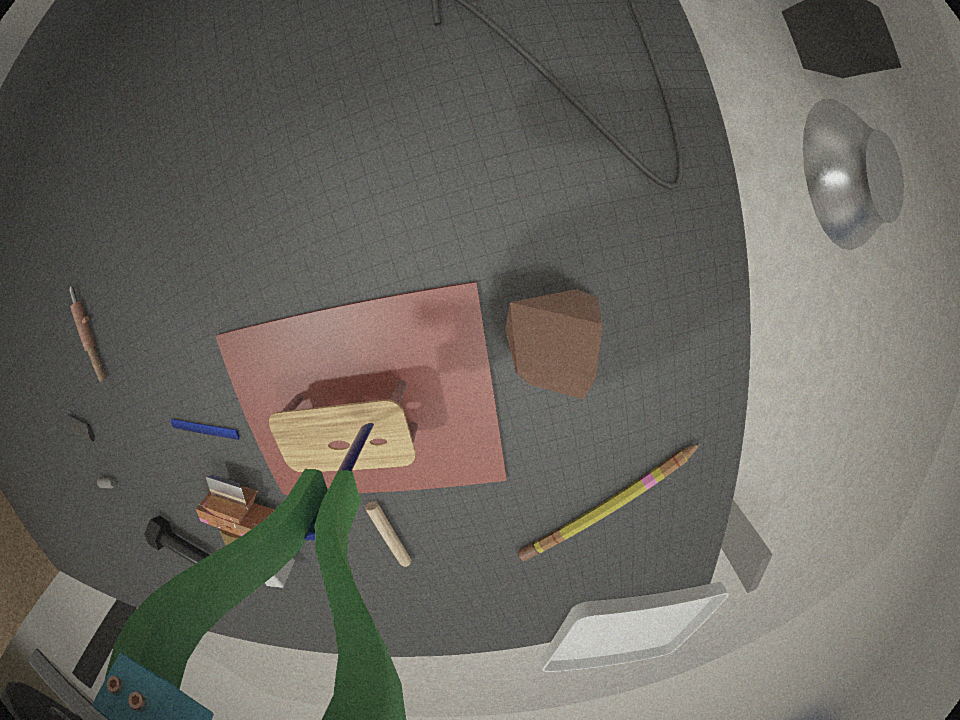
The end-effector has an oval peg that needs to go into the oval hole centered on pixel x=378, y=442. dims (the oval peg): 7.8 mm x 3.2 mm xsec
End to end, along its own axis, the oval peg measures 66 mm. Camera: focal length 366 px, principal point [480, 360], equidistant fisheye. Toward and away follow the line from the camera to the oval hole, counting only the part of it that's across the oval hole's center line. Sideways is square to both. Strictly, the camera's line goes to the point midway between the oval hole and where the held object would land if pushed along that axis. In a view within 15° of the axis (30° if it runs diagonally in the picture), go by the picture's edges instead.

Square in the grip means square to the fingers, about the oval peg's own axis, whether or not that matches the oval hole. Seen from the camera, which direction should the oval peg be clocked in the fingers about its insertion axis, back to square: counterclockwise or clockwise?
clockwise
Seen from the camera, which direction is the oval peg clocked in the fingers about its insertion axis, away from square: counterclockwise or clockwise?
counterclockwise
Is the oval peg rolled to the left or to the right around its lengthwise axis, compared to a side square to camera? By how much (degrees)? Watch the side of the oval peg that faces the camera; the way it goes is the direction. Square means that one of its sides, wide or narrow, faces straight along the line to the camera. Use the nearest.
30 degrees right
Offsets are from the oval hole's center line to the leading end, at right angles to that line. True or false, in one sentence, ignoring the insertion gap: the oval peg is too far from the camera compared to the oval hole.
False, it is not too far from the camera.
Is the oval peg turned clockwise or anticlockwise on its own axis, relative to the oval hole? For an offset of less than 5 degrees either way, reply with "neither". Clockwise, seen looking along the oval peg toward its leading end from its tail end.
Anticlockwise
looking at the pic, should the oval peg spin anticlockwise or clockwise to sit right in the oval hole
clockwise
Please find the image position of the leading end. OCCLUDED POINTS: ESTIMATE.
[367, 426]
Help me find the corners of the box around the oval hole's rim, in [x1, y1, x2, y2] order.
[369, 438, 386, 445]
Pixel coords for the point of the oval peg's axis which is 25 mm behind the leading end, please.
[350, 459]
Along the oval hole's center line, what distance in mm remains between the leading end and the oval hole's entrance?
5.4 mm
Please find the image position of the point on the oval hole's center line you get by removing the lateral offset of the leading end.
[375, 448]
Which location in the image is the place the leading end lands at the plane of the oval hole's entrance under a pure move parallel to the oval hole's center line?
[370, 420]
